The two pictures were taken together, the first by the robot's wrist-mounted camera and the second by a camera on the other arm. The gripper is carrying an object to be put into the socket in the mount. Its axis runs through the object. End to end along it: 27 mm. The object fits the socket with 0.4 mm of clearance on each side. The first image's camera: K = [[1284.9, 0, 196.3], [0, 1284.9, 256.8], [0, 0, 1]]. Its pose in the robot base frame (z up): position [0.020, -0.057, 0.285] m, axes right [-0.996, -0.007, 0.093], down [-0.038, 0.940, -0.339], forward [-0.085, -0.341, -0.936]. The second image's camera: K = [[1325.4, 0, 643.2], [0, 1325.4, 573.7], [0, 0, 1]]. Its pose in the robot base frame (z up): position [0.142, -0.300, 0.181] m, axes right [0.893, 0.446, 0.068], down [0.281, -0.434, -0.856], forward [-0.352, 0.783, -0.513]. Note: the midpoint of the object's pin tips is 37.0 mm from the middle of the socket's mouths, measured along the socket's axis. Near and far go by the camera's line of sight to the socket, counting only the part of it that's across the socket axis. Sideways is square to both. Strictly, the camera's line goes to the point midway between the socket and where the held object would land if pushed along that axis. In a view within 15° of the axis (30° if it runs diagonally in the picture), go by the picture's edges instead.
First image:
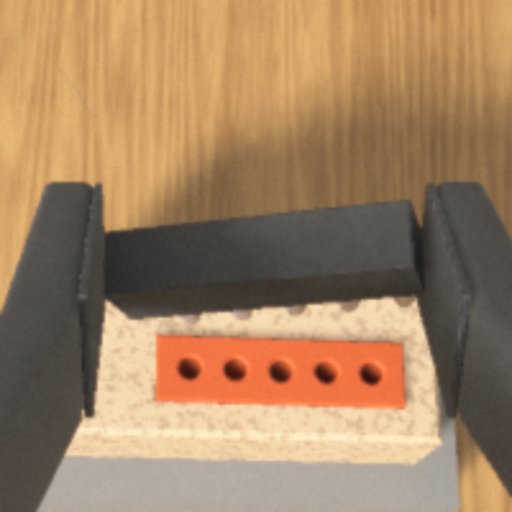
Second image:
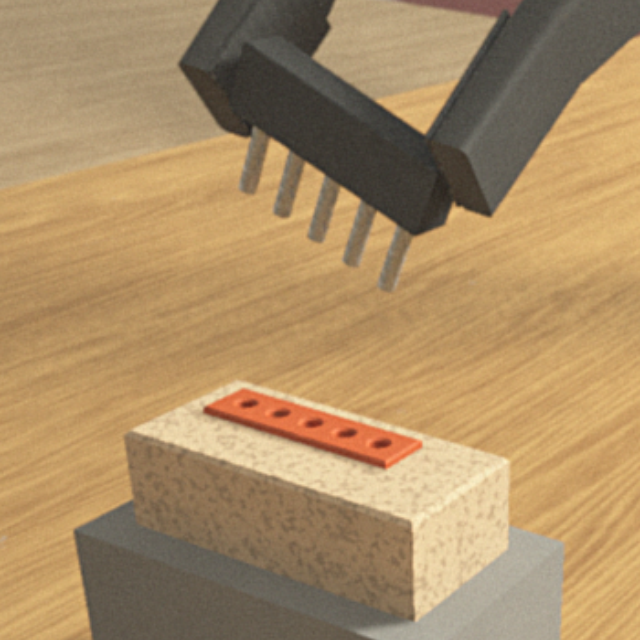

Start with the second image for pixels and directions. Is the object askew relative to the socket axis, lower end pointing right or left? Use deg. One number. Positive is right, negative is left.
-17

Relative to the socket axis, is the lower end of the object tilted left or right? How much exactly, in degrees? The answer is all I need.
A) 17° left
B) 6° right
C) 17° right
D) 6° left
A

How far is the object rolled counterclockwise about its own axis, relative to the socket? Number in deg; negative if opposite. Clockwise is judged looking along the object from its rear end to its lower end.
0

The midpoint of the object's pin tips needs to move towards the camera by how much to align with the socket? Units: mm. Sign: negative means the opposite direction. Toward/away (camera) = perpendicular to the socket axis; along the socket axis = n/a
-2.3

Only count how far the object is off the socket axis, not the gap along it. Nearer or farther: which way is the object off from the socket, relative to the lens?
Nearer

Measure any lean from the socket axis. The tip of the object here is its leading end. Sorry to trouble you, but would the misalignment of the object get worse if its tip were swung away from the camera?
Yes

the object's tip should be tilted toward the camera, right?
yes

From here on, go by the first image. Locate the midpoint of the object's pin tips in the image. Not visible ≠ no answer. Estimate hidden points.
(295, 306)

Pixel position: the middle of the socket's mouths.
(281, 370)

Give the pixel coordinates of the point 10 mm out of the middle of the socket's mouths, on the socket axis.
(291, 354)

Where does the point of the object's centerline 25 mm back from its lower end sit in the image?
(254, 252)

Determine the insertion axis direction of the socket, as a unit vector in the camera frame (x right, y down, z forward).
[-0.09, 0.34, 0.94]

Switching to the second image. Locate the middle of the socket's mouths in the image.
(311, 422)

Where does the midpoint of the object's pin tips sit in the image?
(315, 237)

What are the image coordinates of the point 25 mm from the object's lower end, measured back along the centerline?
(353, 111)

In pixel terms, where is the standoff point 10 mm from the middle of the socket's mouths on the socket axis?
(307, 374)

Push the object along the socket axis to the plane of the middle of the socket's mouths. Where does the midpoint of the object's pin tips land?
(327, 426)

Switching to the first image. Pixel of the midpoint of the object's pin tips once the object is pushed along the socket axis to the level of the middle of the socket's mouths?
(260, 370)

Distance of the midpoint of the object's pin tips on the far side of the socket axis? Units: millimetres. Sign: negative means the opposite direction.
-2.0

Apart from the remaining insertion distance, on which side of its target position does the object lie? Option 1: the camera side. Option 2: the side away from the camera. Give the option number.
1
